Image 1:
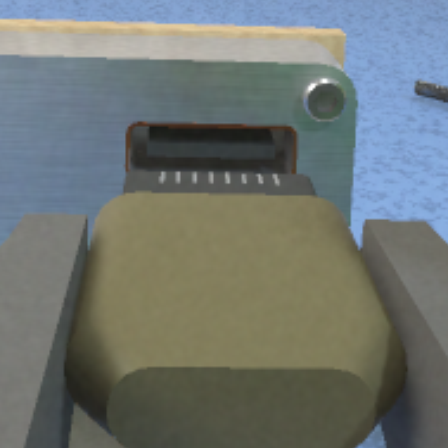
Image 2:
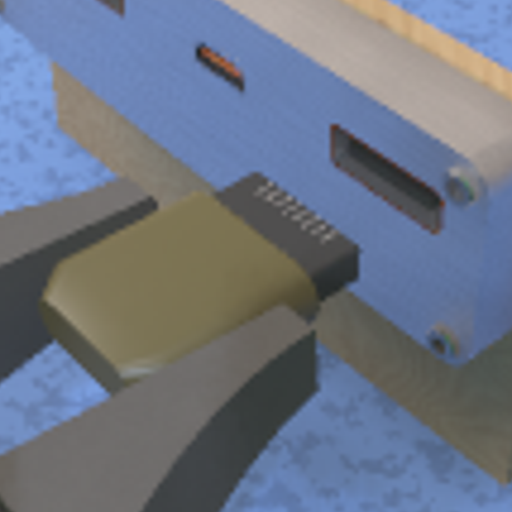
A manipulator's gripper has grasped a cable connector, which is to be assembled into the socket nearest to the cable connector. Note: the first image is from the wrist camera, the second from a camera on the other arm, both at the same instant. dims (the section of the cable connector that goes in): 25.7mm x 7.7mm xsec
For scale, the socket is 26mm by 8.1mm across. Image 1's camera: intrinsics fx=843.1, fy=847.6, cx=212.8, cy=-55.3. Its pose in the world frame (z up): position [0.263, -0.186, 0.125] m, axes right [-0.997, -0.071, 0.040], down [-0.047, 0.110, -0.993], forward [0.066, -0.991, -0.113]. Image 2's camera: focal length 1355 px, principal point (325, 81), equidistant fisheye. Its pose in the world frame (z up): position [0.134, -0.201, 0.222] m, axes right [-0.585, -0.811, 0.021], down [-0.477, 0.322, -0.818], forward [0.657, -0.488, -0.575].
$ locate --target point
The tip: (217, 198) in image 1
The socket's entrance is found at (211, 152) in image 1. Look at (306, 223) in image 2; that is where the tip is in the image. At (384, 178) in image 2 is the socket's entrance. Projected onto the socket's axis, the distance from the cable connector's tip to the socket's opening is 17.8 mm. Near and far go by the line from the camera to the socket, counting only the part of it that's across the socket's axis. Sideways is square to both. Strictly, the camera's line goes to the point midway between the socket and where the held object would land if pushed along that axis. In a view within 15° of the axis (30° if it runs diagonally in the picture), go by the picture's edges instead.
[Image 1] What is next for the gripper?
It's lined up and straight, so slide it straight in.

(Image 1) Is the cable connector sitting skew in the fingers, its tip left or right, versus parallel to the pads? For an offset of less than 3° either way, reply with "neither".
neither
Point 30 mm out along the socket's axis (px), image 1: (222, 239)
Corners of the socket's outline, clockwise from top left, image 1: (130, 125), (294, 129), (291, 178), (129, 175)
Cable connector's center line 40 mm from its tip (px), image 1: (238, 381)
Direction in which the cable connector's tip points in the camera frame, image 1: [-0.04, -0.12, 0.99]
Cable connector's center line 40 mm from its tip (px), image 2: (105, 338)
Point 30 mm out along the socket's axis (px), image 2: (248, 256)
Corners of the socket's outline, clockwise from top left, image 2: (333, 124), (441, 197), (438, 234), (332, 161)
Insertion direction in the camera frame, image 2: [0.74, -0.38, 0.56]
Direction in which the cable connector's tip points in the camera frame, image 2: [0.74, -0.38, 0.56]
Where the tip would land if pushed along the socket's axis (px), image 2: (384, 178)
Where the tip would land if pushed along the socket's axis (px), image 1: (211, 152)
